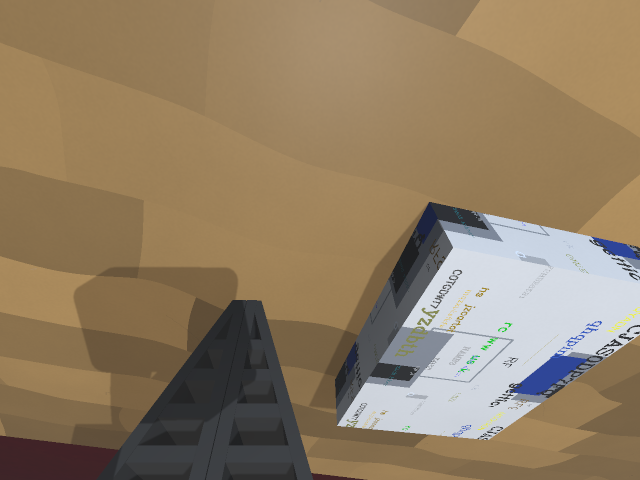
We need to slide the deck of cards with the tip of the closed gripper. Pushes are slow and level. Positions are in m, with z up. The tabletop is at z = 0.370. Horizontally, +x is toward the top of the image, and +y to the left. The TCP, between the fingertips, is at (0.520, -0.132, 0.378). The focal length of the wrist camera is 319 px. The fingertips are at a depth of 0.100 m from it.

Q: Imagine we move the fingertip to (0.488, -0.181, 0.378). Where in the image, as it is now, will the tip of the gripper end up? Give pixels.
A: (390, 369)

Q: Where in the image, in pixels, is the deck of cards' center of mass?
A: (465, 349)

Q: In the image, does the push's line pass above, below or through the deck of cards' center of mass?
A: Below it

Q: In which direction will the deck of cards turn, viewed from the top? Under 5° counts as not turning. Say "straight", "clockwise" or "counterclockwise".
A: counterclockwise

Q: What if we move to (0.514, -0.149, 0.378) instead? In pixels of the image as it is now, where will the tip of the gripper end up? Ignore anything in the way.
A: (303, 328)

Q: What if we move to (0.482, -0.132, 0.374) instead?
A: (264, 370)

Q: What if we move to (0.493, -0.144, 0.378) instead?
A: (290, 363)
